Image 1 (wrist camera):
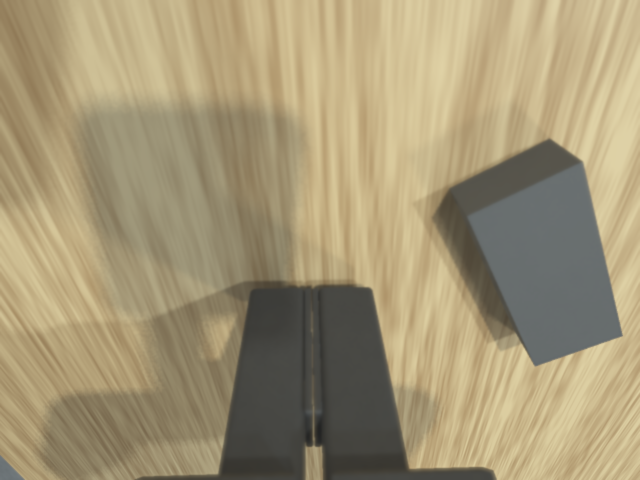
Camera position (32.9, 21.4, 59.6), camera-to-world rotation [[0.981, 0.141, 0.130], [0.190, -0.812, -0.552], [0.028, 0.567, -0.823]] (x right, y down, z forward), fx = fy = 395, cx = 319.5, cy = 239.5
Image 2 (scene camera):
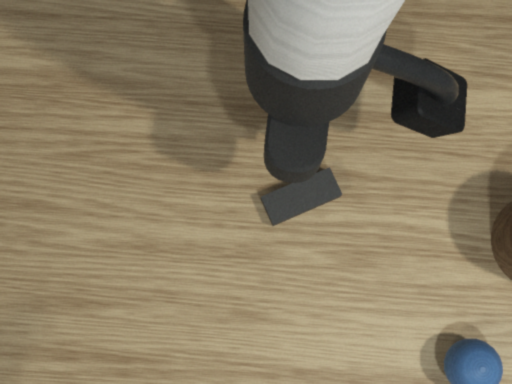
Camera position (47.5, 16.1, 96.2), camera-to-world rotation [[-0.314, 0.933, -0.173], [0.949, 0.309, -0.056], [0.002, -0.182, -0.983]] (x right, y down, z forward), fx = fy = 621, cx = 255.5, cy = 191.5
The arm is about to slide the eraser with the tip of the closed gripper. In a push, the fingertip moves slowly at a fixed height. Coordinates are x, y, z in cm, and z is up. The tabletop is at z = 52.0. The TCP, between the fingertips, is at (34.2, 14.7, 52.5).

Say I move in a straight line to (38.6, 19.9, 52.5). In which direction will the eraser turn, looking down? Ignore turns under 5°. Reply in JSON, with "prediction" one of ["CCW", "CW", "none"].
{"prediction": "CW"}

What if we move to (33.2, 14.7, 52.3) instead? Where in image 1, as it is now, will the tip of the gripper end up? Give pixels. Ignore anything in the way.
(271, 296)

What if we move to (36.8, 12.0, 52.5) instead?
(382, 383)

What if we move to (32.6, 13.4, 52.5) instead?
(239, 333)
